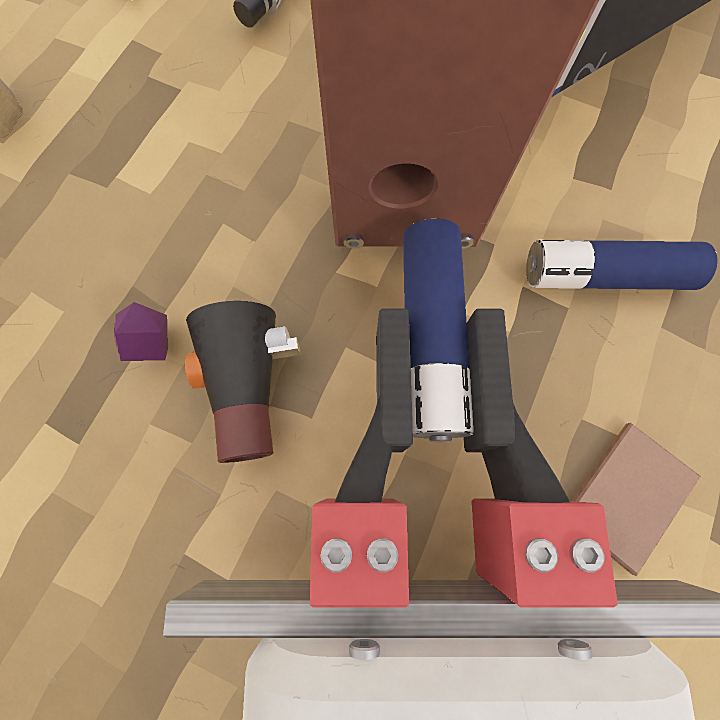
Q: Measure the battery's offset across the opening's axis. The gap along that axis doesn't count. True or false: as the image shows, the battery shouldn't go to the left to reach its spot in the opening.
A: False
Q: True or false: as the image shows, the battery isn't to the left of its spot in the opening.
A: True
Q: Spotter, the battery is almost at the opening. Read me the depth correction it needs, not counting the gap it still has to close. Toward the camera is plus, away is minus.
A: +9.9 mm
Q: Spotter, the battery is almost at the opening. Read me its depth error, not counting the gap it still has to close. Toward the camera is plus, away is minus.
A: -9.9 mm
